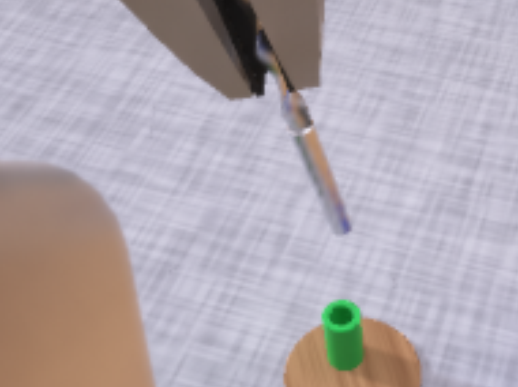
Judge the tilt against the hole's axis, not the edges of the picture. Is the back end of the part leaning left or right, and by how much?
Left, 11.9°
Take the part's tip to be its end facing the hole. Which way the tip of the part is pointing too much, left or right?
It points too much to the right.
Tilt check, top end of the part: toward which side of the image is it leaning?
Left
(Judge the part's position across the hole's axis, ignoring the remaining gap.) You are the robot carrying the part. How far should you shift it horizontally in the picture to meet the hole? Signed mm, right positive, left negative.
-2.4 mm
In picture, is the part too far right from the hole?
Yes
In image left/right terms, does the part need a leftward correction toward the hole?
Yes
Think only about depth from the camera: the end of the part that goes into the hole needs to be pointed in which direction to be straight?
Away from the camera
